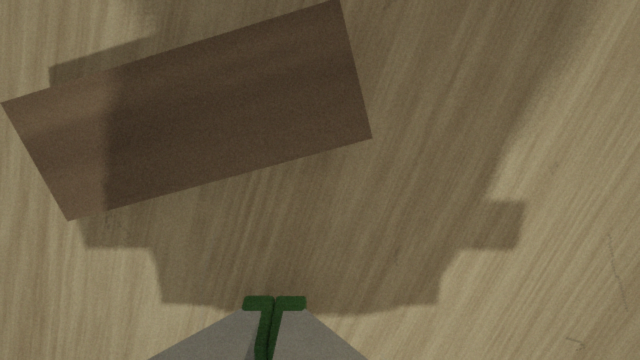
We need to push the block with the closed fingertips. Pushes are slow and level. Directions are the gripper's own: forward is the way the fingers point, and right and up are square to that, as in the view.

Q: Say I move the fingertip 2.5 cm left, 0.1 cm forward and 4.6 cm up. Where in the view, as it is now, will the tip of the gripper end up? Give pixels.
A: [141, 125]

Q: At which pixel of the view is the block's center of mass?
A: [200, 114]

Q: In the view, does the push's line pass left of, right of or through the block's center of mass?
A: Left of it

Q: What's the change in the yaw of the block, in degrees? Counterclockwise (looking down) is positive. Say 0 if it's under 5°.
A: -22
